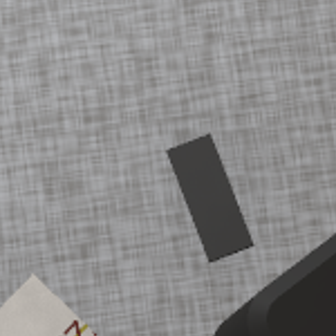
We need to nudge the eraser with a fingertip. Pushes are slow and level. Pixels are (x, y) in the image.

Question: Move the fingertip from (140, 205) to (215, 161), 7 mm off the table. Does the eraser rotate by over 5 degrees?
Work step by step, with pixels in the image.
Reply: In the image, it goes mostly right.
The center of mass is at (210, 198).
The push's line passes above the center of mass.
Pushing right, above the center of mass, turns it clockwise.
Answer: Yes
